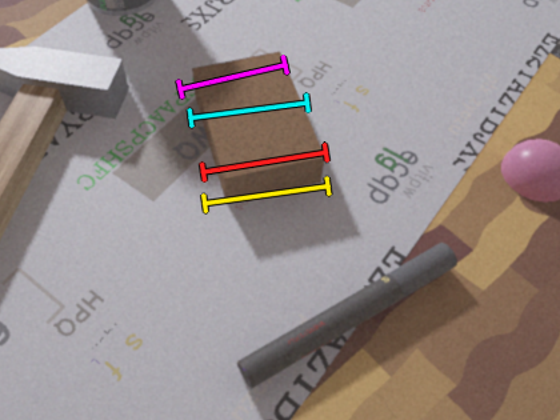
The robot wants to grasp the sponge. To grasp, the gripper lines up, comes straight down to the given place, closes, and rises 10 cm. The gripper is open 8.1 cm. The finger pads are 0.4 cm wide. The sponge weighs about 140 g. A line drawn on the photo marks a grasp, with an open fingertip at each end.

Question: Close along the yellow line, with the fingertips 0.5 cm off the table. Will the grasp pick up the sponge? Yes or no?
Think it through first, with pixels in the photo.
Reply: Open fingertips: (204, 203) and (327, 186)
Way in: clear.
The fingers overlap it by 2.3 cm from their tips.
They only catch its edge, so the first finger pushes it aside.
Answer: No
